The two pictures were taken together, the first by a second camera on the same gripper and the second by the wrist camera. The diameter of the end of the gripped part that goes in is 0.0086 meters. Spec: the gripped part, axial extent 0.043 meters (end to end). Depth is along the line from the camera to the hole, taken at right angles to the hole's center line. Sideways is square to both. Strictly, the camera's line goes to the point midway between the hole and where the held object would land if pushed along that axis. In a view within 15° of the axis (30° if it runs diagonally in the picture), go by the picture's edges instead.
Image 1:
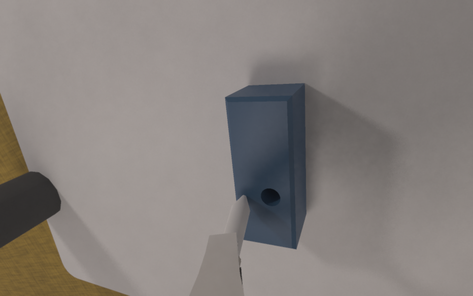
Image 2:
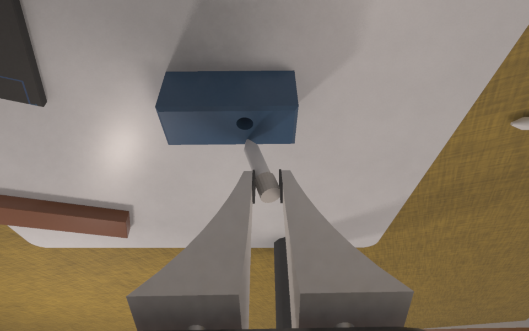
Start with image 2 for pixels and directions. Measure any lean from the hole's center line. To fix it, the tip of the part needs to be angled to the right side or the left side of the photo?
It needs to be angled to the right side.
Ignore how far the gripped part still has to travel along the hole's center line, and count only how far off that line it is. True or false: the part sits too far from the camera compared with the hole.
True
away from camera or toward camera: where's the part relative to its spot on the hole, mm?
away from camera, 13 mm
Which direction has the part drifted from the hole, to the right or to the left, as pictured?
It has drifted to the right.
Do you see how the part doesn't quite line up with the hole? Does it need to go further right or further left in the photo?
It needs to go further left.
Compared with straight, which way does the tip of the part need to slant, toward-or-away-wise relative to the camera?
Toward the camera
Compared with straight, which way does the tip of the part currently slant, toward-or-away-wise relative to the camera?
Away from the camera
